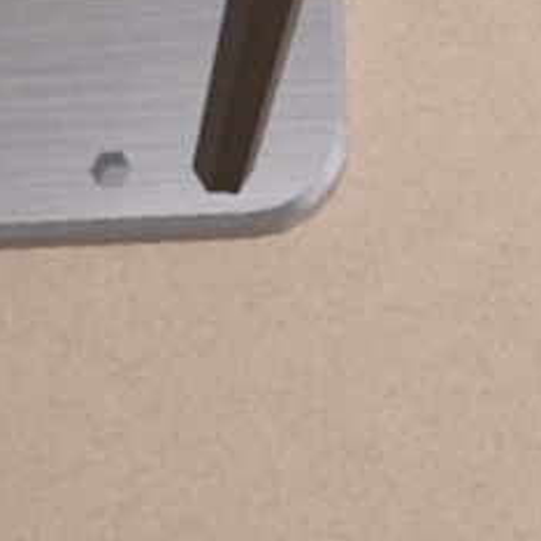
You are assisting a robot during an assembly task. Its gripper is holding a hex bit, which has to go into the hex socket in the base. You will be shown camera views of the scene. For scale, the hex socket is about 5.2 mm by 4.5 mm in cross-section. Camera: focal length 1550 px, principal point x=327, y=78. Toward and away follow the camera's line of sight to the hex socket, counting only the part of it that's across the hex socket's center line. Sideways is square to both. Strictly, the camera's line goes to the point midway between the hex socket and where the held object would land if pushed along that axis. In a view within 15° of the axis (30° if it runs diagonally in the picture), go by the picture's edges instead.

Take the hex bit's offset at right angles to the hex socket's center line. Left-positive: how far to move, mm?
9.3 mm
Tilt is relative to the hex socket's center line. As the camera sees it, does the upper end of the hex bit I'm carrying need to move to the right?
No
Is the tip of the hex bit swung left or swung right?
It's swung left.
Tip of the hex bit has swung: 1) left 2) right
1
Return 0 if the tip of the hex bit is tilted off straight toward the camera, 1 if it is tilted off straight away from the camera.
0
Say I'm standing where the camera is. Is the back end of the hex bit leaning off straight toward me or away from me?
Away
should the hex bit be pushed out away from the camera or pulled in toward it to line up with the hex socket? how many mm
pushed out away from the camera, 25.6 mm
